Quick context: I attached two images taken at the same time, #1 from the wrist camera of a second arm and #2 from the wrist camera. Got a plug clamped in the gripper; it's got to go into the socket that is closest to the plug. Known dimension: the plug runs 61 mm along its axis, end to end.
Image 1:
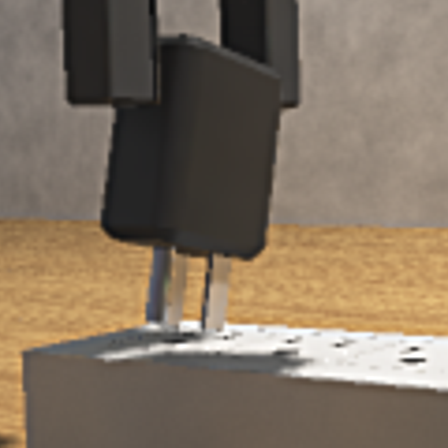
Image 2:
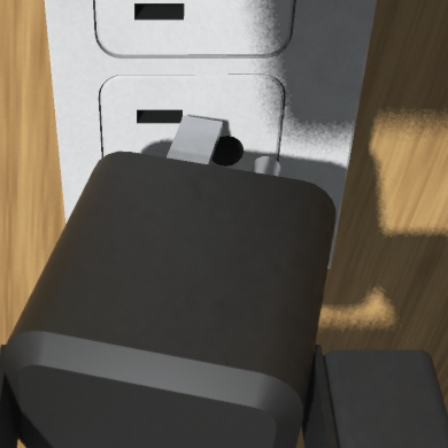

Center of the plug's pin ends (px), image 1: (174, 326)
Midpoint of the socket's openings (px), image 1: (192, 338)
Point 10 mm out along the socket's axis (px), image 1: (191, 293)
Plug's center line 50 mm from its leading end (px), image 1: (201, 102)
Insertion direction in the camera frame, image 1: [0.03, 1.00, 0.07]
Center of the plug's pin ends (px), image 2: (230, 161)
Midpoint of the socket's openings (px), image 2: (190, 151)
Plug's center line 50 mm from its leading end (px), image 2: (163, 374)
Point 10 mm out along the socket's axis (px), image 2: (192, 186)
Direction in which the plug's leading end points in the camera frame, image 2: [0.22, -0.71, 0.67]
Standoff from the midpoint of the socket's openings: 3.6 mm
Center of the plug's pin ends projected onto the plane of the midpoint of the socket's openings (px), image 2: (229, 149)
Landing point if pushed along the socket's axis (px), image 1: (174, 342)
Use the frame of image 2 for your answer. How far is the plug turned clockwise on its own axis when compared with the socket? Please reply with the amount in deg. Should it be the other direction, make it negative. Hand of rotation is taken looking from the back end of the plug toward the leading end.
2.7
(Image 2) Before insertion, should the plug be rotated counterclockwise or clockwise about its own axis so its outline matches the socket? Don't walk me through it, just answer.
Counterclockwise
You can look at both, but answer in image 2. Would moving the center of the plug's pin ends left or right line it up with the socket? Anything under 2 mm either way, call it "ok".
Left
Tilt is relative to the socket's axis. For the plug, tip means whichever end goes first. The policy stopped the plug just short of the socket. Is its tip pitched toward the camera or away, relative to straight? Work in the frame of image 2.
Its tip is pitched away from the camera.
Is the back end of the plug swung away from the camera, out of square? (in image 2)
No
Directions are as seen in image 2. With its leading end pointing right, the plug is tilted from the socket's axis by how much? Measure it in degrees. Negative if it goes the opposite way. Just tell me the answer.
12.7
